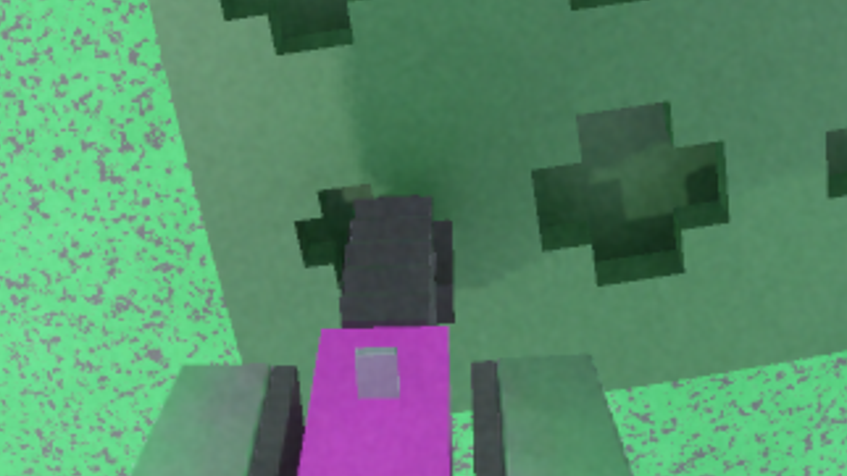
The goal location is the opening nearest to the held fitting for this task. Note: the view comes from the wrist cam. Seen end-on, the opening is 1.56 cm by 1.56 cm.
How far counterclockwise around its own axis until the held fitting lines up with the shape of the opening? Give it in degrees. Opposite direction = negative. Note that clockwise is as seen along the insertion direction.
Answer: 7

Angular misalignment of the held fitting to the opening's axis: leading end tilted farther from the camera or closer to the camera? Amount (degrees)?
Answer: 0°

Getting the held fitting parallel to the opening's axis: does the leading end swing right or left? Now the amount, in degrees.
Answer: 0°

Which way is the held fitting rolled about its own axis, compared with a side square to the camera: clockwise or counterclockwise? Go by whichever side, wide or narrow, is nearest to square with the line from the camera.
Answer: counterclockwise

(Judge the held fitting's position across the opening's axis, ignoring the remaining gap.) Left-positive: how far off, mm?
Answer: -6.5 mm

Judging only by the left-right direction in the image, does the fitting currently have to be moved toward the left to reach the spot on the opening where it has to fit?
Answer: Yes

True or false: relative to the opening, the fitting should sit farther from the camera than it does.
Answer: True

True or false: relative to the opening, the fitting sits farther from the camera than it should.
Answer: False

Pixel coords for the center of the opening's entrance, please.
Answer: [354, 237]

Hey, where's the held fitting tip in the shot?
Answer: [401, 239]

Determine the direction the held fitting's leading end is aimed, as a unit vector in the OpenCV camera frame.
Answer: [0.00, -0.34, 0.94]

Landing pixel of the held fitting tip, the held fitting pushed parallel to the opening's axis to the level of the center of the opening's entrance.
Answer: [402, 228]

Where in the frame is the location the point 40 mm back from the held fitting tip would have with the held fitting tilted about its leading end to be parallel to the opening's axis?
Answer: [391, 412]

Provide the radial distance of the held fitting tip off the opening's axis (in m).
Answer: 0.0068 m
